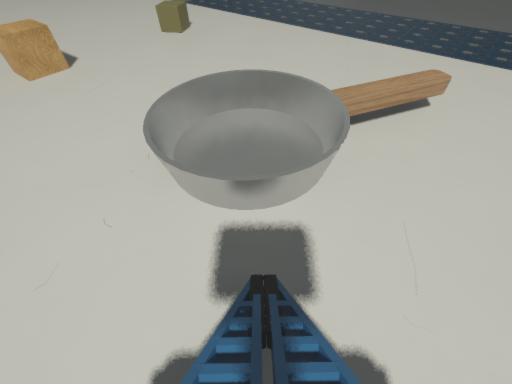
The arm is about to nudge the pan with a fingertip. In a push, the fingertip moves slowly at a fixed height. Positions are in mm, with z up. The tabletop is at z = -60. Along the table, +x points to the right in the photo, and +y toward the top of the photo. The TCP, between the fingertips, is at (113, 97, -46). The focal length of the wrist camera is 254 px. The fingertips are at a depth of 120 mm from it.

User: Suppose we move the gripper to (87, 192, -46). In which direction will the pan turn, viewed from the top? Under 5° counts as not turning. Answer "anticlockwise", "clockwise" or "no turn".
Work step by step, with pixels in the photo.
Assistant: The push goes from (263, 281) to (224, 154).
In the photo, it goes mostly up.
The center of mass is at (259, 135).
The push's line passes left of the center of mass.
Pushing up, left of the center of mass, turns it clockwise.
Answer: clockwise

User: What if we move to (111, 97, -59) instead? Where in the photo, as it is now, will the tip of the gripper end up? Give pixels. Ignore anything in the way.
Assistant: (258, 292)

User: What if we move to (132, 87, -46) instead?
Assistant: (305, 303)
